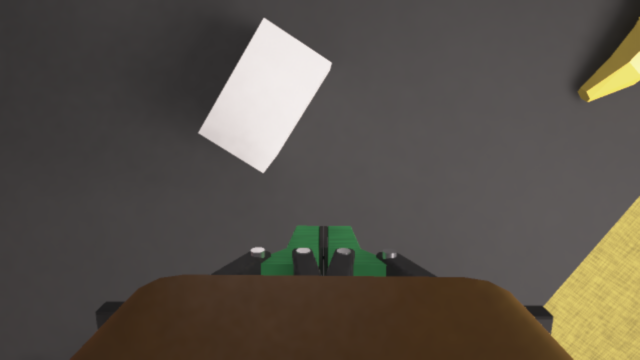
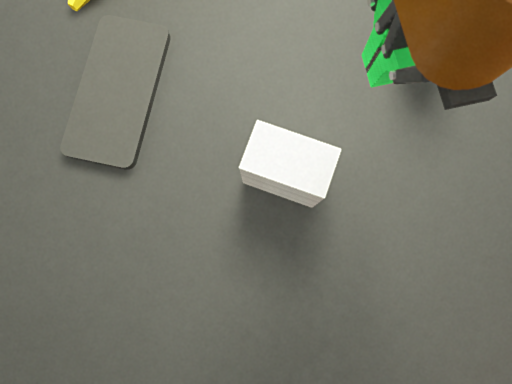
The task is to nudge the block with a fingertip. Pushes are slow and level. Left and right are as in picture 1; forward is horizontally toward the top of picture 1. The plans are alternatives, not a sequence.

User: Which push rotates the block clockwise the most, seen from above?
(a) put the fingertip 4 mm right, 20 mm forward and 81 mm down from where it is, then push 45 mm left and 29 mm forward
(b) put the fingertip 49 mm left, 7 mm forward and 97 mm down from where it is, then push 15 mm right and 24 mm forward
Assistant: (a)

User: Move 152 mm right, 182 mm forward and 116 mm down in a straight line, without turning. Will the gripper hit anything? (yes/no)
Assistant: yes

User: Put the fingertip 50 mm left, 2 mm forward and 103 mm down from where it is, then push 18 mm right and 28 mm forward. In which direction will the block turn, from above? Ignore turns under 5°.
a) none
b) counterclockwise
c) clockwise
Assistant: b

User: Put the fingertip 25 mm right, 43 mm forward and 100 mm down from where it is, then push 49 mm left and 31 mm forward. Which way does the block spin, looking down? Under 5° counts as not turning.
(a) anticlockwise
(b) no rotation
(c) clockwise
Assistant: a

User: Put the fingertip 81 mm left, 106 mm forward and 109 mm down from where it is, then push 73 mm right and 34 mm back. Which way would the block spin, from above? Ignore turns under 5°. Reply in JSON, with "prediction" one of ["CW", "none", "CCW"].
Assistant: {"prediction": "CW"}
